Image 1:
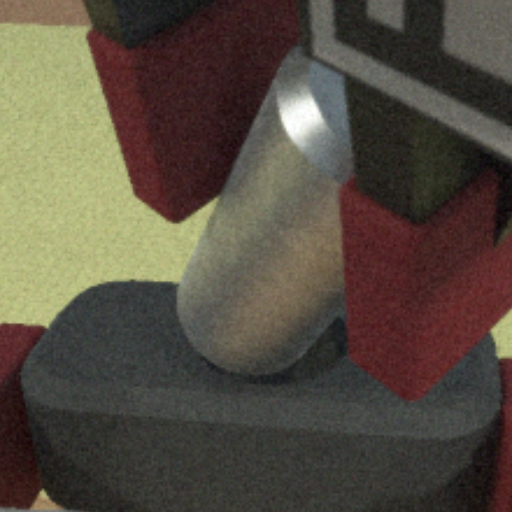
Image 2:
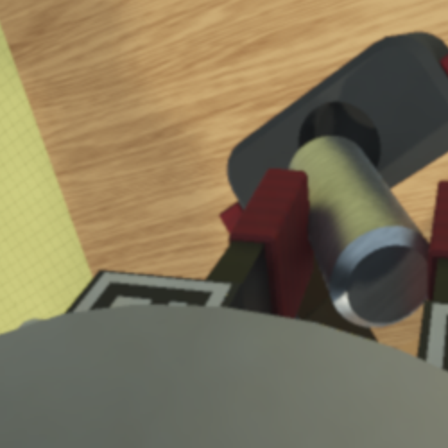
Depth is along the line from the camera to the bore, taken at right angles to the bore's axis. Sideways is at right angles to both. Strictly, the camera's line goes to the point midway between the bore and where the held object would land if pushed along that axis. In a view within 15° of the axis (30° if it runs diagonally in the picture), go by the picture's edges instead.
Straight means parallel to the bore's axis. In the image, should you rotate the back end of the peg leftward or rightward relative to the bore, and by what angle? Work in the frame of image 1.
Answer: Leftward, 17°
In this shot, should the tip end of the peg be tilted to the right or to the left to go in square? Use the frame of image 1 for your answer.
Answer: It should be tilted to the right.
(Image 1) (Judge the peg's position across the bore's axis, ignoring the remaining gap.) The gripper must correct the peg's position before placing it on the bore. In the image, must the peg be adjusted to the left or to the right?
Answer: To the right
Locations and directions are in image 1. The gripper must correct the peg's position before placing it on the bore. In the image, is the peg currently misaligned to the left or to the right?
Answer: To the left
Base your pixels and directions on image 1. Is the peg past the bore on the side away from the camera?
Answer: No
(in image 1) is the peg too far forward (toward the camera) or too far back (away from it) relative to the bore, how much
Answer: too far forward, 2.3 mm
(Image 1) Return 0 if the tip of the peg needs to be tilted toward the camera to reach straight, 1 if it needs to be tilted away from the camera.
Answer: 0
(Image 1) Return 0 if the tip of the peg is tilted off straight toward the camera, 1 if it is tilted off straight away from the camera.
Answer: 1
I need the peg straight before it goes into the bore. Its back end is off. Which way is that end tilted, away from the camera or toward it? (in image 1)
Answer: Toward the camera.
